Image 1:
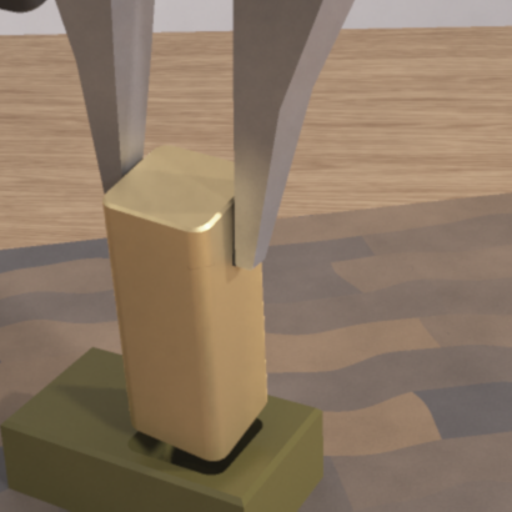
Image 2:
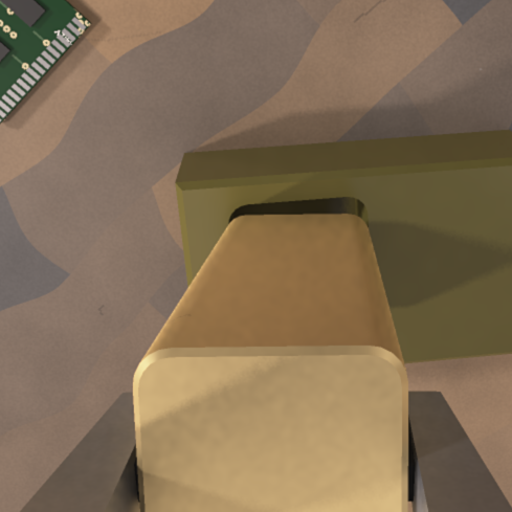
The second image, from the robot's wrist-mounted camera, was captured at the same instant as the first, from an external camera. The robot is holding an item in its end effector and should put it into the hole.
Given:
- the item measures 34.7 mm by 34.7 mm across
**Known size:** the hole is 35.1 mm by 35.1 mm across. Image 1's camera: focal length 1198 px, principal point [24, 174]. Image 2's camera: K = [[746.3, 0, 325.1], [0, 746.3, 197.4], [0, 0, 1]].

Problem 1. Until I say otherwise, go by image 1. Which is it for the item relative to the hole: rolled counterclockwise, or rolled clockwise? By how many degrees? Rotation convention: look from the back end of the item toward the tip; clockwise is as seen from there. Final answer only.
Clockwise, 2.4°

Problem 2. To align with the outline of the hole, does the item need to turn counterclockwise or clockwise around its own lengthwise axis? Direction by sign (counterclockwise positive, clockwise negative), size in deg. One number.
2.4

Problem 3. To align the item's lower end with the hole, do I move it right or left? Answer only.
Left

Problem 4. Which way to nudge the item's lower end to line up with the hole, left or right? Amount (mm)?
Left, 2 mm

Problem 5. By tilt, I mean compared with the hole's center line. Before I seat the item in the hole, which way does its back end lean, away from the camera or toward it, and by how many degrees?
Toward the camera, by 11.3 degrees.

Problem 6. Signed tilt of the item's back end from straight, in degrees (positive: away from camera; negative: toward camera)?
-11.3°

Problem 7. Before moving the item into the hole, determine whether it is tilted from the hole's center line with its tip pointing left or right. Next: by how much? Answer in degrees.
Right, 1.1°

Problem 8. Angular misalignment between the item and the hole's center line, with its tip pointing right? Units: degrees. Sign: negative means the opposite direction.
1.1
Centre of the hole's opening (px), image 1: [195, 434]
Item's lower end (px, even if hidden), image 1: [199, 411]
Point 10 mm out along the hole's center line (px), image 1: [194, 408]
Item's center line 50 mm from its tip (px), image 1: [189, 292]
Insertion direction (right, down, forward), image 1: [0.11, 0.92, 0.37]
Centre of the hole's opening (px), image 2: [301, 264]
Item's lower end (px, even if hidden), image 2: [298, 283]
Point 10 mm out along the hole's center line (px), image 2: [304, 282]
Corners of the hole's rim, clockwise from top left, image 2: [226, 206], [367, 195], [371, 319], [238, 331]
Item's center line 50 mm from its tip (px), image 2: [288, 360]
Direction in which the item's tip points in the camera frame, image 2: [0.00, -0.17, 0.99]
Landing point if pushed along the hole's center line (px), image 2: [296, 268]
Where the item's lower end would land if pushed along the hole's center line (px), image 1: [200, 433]
